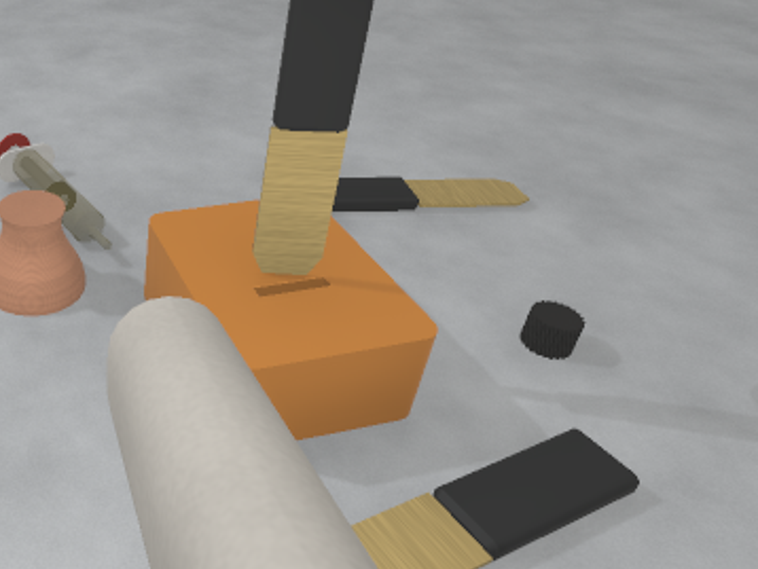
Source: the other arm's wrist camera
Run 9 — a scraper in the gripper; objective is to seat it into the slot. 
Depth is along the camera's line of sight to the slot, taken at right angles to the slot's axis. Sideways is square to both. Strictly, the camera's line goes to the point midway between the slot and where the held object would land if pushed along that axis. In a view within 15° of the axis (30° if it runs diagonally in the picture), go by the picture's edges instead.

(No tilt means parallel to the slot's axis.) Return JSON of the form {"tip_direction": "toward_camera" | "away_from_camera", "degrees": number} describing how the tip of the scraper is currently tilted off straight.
{"tip_direction": "toward_camera", "degrees": 2.3}

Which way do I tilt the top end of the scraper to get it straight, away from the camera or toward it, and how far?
Toward the camera, 2.3 degrees

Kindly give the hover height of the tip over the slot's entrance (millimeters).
0

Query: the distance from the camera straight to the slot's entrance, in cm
27.1 cm

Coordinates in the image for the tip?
(283, 273)

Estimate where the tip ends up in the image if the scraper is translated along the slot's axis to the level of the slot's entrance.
(283, 274)

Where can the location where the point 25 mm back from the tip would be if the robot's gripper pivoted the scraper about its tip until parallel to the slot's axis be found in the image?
(295, 212)

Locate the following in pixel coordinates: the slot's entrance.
(292, 286)

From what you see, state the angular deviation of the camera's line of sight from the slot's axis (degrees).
53.4

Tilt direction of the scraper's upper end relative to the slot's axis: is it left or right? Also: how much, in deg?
0.8° left

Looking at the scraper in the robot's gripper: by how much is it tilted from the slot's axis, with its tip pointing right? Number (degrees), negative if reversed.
0.8

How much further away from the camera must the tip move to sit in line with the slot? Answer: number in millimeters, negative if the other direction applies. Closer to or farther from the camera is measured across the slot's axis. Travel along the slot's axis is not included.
-6

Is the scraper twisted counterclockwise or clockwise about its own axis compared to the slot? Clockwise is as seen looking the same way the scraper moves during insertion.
Clockwise

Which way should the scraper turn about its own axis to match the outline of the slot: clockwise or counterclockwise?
Counterclockwise
